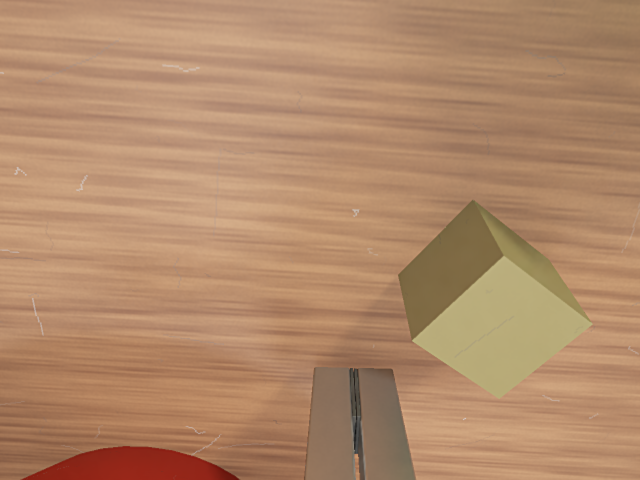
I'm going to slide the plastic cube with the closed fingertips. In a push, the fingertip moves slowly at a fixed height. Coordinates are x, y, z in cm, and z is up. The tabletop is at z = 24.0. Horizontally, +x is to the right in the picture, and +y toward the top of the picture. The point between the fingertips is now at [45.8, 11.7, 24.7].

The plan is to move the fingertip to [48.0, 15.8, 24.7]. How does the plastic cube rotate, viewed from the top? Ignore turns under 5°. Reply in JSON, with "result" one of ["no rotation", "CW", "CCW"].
{"result": "CW"}

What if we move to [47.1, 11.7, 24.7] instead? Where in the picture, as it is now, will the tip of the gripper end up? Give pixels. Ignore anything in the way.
[402, 386]
